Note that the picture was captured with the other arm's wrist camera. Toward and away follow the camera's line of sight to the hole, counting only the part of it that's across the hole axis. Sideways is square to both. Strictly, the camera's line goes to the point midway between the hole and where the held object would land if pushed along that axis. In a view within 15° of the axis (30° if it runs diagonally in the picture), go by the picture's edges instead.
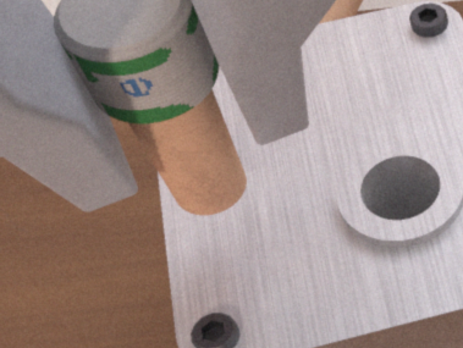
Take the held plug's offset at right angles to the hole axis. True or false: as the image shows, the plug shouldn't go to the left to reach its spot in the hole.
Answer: True
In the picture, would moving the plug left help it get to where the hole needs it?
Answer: No
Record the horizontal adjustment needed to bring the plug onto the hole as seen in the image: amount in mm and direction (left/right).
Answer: 25 mm right
